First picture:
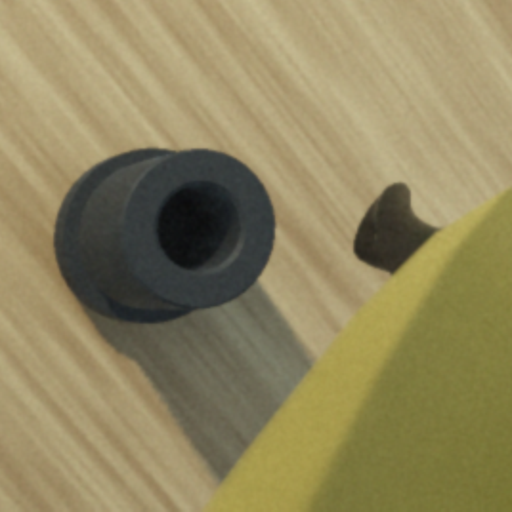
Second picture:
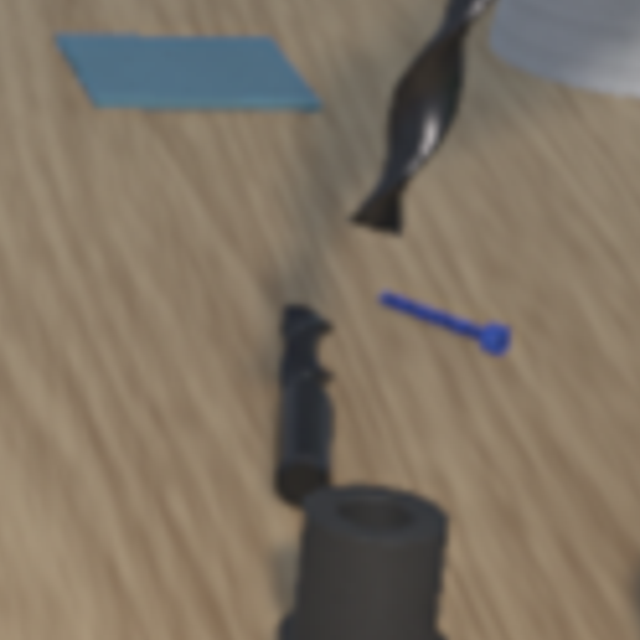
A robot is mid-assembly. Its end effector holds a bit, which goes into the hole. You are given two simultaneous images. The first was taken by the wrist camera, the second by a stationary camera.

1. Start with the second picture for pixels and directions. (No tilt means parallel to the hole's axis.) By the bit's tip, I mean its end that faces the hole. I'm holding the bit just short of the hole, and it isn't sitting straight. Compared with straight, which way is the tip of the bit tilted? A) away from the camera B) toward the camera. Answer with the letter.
B

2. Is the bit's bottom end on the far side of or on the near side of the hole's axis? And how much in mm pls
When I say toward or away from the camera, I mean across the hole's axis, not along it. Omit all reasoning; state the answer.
Far side, 3.9 mm
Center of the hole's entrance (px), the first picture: [201, 227]
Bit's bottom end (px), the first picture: [382, 221]
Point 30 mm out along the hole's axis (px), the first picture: [291, 214]
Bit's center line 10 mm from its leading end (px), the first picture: [408, 237]
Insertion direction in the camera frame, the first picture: [-0.55, 0.15, 0.82]
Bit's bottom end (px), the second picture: [374, 227]
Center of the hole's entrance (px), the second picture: [376, 511]
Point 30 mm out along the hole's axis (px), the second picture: [397, 315]
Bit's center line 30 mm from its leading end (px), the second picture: [452, 33]
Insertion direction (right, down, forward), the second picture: [-0.06, 0.95, 0.29]
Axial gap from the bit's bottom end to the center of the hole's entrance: 41.3 mm
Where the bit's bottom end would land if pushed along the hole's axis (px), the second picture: [347, 497]
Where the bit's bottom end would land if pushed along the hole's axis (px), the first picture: [242, 237]
